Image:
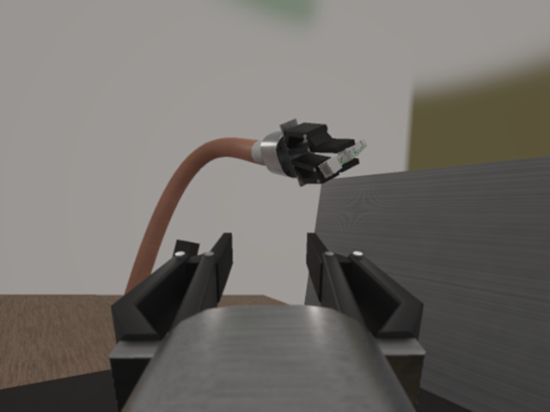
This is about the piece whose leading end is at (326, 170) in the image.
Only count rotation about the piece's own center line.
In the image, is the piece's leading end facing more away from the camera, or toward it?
toward
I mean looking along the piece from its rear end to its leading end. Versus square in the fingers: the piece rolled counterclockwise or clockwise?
clockwise
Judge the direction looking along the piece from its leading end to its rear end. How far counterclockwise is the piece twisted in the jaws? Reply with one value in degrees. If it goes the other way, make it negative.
22
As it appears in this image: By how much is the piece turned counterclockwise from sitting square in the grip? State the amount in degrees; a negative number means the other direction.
22
